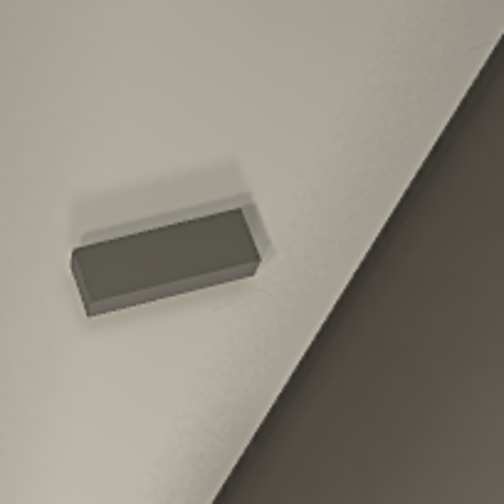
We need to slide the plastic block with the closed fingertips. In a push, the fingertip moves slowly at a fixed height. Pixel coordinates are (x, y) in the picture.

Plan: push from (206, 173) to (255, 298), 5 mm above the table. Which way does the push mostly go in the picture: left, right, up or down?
down

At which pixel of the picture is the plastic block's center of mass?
(164, 262)

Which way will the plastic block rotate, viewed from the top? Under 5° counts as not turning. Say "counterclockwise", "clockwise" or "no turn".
clockwise
